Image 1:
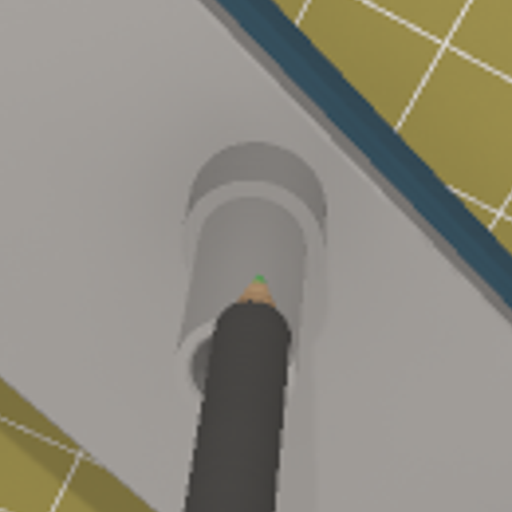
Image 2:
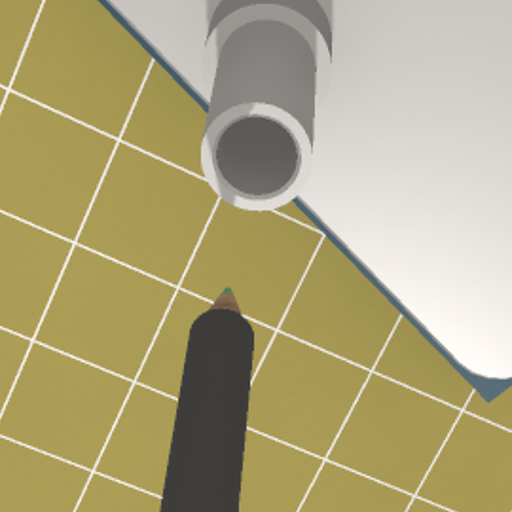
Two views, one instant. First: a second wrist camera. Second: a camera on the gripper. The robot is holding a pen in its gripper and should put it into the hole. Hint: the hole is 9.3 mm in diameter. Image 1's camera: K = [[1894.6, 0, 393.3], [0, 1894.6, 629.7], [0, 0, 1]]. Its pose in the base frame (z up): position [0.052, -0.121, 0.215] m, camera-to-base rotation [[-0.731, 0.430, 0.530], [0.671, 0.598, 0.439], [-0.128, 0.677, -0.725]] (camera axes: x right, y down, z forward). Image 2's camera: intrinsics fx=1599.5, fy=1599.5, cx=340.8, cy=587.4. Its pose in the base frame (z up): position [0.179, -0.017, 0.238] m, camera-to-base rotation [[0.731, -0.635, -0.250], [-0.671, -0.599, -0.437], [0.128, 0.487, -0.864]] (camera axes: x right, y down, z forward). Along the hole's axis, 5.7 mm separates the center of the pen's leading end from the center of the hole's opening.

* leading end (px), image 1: (259, 277)
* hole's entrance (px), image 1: (234, 373)
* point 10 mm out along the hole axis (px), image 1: (228, 421)
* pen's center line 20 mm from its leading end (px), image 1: (247, 376)
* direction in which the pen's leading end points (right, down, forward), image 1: [0.00, -0.59, 0.81]
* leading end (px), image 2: (228, 289)
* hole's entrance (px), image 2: (256, 157)
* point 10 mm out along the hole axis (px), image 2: (252, 192)
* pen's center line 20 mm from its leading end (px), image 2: (217, 372)
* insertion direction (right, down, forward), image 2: [0.00, -0.59, 0.81]
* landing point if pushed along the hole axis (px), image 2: (230, 268)
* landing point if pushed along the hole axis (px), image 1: (262, 252)
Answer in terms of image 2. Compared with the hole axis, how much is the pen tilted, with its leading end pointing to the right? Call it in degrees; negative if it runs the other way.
0
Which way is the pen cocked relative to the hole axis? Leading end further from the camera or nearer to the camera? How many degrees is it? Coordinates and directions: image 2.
0°
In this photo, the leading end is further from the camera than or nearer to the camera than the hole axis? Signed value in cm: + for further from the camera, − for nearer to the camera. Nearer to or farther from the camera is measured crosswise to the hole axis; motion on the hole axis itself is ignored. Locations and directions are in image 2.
1.40
